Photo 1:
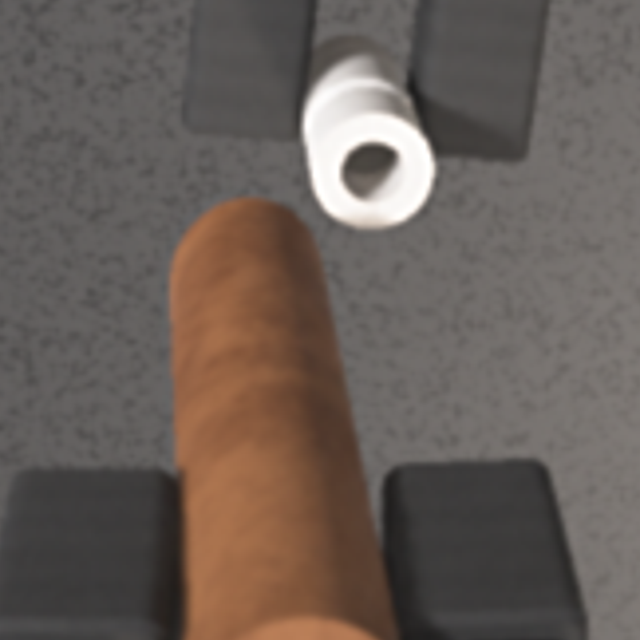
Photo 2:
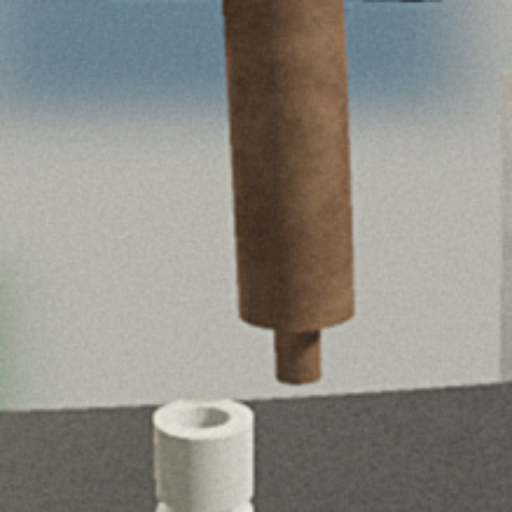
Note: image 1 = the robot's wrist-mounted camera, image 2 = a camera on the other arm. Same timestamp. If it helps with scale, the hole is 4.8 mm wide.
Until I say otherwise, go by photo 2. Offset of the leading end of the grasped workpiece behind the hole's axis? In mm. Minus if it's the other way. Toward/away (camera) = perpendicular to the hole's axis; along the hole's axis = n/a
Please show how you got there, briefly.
Photo 2: tip at (298, 378), hole at (203, 417)
Photo 1: tip at (242, 242), hole at (372, 171)
Let g be the gap along the axis, d the offset away from photo 2's camera, and s the offset to the right in photo 2
s ≈ 8.4 mm
In photo 2 it looks 3.4 mm out along the axis: 0.91 g + 0.41 d - 0.02 s = 3.4
In photo 1 it looks 2.4 mm out along the axis: 0.34 g + 0.86 d - 0.39 s = 2.4
Solving: g = 1.2 mm, d = 6.1 mm
Answer: 6.1
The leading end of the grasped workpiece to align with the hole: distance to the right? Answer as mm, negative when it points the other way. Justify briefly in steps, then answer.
Tip at (298, 378), hole at (203, 417)
Gap along the axis ≈ 1.0 mm
Pushed straight in, it lands at (298, 388)
Its miss has a component of 94.9 px to the right
Scale that way ≈ 11.28 px/mm
Offset = 94.9 / 11.28 = 8.4 mm
Answer: -8.4
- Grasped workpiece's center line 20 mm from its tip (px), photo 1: (258, 383)
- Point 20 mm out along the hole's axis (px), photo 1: (401, 278)
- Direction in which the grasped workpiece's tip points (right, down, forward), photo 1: [-0.05, -0.31, 0.95]
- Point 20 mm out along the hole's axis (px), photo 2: (199, 190)
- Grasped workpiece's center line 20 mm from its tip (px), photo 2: (290, 159)
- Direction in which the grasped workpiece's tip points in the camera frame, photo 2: [0.06, 0.98, 0.18]
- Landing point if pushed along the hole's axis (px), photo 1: (241, 237)
